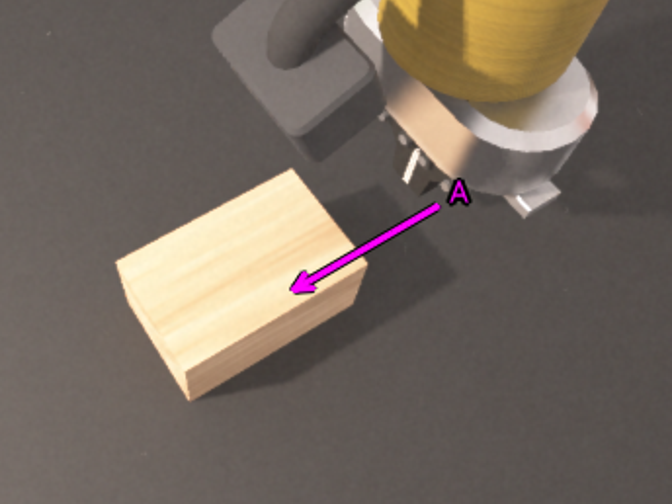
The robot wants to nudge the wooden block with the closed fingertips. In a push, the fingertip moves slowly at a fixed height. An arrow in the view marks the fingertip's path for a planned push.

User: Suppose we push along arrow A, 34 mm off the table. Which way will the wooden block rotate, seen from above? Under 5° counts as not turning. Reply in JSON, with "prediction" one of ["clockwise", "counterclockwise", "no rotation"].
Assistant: {"prediction": "clockwise"}
